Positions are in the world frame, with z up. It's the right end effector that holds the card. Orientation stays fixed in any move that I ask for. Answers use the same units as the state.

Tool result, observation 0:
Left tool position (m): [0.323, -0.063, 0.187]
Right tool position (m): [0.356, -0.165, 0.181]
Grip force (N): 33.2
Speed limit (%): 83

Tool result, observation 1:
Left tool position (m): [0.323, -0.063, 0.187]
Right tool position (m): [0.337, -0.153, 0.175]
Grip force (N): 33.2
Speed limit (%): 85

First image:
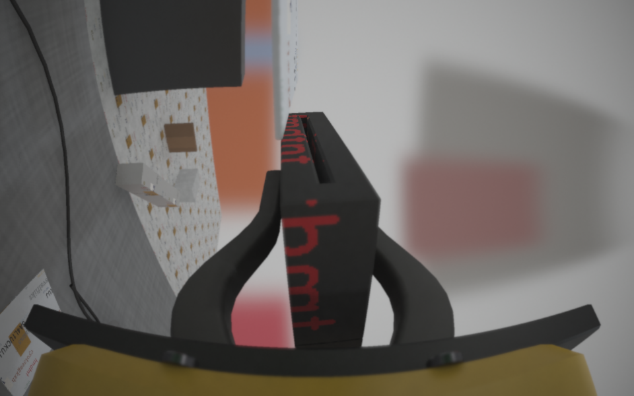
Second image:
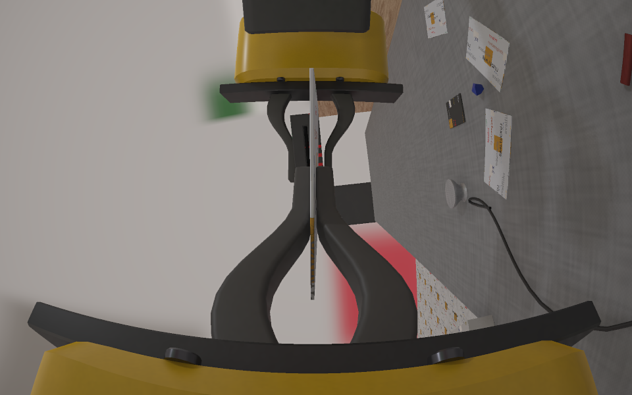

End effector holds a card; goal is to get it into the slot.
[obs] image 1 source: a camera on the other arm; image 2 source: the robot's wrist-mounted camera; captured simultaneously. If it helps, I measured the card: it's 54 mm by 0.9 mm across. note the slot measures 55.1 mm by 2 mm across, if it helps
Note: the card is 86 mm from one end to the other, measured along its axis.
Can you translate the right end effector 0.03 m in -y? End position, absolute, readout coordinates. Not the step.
[0.337, -0.183, 0.175]
